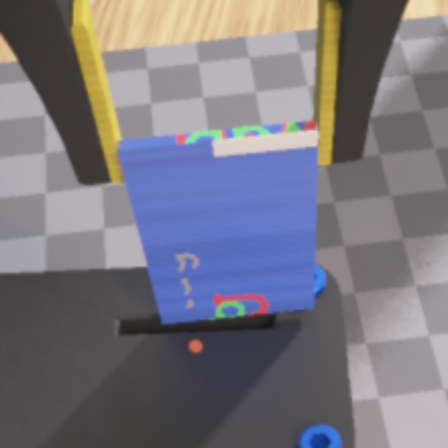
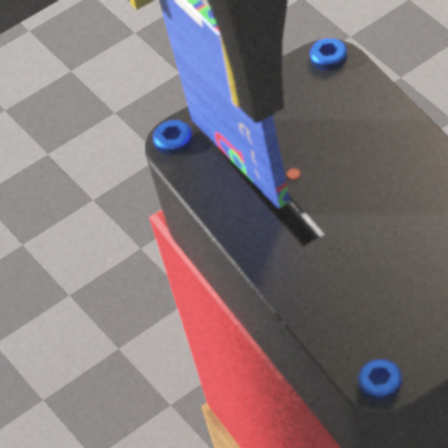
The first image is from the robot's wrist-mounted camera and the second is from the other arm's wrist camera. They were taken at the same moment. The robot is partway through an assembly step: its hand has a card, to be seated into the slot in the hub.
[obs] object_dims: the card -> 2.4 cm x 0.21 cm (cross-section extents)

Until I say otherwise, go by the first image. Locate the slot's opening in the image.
(195, 322)

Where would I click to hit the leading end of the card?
(237, 311)

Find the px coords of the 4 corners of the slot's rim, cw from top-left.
(118, 317), (273, 310), (274, 326), (117, 333)

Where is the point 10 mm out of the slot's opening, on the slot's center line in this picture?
(188, 279)

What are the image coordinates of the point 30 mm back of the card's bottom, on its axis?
(218, 149)

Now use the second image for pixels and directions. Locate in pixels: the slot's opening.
(268, 189)

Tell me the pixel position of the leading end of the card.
(240, 160)

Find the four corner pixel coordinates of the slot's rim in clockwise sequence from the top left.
(218, 146), (234, 138), (319, 234), (303, 243)

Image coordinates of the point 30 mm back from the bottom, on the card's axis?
(206, 21)

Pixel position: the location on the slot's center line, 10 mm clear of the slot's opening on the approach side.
(259, 146)

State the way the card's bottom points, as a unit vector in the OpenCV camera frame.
[0.06, 0.51, 0.86]

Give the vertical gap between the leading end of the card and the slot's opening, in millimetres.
1 mm

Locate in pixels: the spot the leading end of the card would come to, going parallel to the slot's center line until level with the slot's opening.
(241, 165)

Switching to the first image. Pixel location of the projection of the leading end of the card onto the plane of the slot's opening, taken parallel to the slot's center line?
(238, 316)

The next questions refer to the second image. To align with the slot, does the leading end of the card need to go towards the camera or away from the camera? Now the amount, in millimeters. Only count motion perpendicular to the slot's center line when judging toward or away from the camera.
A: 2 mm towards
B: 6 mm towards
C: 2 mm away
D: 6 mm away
B

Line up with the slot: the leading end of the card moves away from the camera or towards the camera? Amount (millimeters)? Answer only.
towards, 6 mm

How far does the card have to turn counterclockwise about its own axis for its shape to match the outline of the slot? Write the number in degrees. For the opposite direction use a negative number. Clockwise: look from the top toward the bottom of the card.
-3

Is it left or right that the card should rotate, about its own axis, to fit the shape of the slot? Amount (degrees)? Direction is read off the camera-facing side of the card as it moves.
left, 3°

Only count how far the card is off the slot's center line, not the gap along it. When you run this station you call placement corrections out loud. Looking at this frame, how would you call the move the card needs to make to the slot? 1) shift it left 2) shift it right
2

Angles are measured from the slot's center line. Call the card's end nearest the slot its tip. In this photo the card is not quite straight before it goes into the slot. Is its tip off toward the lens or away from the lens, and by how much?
Away from the lens, 2°

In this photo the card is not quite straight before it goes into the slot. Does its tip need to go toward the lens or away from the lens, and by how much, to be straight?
Toward the lens, 2°

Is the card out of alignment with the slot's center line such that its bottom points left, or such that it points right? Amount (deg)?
right, 1°

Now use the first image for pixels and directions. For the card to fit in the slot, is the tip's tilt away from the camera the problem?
No

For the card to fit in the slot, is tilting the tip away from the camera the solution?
Yes
